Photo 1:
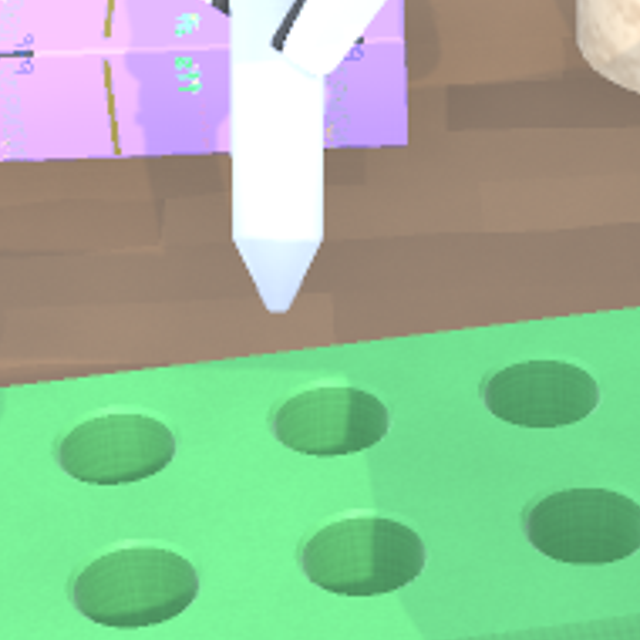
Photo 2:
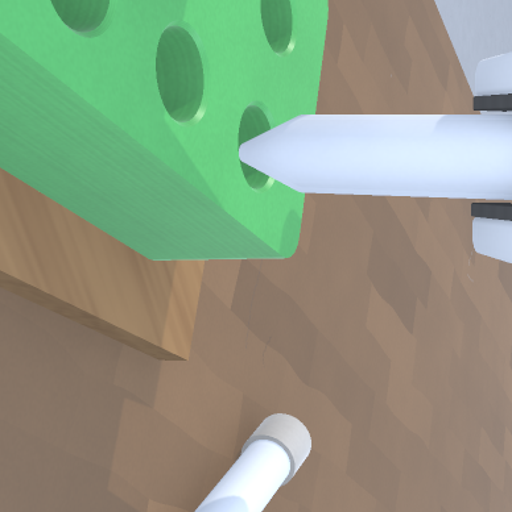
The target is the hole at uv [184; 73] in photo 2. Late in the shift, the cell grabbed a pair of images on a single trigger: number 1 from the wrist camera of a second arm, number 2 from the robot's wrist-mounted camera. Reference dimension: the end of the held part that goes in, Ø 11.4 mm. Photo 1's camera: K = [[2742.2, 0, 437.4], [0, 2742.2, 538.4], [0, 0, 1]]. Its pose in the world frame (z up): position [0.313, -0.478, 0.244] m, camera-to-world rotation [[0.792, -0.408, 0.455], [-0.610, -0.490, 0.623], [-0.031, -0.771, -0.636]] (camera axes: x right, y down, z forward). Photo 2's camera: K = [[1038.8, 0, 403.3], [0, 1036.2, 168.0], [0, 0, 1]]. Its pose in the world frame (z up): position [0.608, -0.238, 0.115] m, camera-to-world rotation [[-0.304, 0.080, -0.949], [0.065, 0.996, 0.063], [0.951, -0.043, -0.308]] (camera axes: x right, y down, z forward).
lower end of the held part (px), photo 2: (244, 152)
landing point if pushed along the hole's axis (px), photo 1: (283, 368)
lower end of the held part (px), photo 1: (277, 306)
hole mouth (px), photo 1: (331, 416)
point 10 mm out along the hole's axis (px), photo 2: (243, 69)
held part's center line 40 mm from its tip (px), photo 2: (497, 156)
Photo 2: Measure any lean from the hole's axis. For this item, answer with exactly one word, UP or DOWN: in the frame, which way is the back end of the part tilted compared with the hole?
DOWN
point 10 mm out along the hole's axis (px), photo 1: (326, 352)
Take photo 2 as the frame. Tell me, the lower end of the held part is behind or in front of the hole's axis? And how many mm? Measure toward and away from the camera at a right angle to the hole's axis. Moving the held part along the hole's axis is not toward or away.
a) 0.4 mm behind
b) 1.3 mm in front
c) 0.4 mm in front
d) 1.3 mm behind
b
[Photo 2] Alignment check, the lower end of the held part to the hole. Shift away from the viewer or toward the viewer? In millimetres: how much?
away, 1.3 mm
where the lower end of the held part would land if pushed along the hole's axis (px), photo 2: (186, 155)
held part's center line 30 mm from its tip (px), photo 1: (277, 89)
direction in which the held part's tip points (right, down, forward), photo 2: [-0.91, -0.02, 0.41]
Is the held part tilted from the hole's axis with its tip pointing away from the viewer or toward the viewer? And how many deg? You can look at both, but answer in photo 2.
away, 7°
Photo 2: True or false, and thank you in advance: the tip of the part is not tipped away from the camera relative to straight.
False
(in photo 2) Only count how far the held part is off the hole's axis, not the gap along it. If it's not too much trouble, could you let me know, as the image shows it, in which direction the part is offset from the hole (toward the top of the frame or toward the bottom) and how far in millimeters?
Toward the bottom of the frame, 12.5 mm
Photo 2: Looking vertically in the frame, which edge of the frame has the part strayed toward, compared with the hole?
The bottom edge
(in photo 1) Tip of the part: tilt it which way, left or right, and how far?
4° to the right
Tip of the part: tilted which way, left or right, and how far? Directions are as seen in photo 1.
4° to the left
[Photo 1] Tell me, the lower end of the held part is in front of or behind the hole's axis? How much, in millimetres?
behind, 11.2 mm
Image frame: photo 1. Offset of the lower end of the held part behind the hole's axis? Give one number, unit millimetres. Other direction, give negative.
11.2
